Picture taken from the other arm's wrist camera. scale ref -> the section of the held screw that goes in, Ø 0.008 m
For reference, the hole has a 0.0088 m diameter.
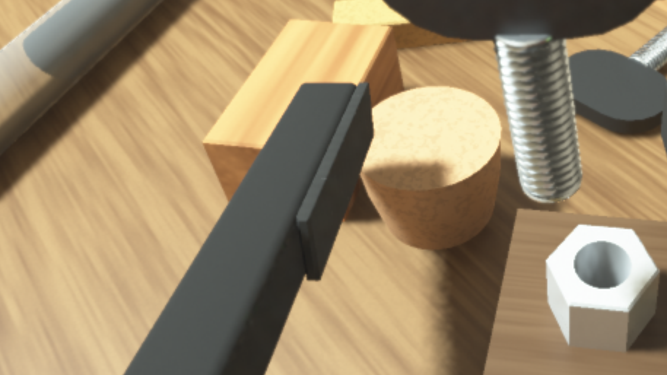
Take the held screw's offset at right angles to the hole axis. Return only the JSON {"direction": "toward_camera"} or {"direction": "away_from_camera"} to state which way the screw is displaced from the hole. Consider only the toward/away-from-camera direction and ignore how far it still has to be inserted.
{"direction": "toward_camera"}
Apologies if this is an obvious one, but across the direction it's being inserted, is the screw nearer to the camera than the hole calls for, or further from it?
nearer
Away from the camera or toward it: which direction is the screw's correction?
Away from the camera.
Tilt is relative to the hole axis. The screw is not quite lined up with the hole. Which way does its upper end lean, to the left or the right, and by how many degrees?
To the left, 5°
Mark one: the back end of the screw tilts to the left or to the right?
left
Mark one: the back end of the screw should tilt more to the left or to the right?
right
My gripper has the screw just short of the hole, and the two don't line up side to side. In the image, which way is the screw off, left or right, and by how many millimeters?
Left, 7.0 mm
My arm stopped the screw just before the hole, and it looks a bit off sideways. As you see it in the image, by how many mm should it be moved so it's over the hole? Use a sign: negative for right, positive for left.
-7.0 mm
